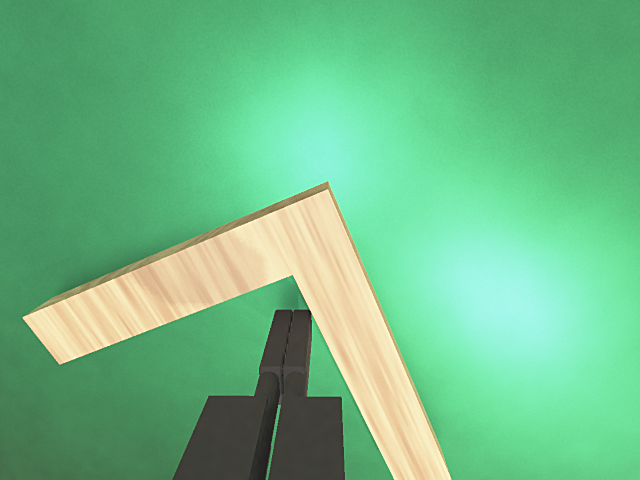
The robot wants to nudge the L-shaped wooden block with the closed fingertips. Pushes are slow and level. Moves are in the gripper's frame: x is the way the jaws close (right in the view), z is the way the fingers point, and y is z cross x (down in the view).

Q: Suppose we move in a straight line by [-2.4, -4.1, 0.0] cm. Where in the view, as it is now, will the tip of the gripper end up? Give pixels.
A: [228, 233]

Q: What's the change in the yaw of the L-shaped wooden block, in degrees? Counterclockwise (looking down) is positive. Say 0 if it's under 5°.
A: 0
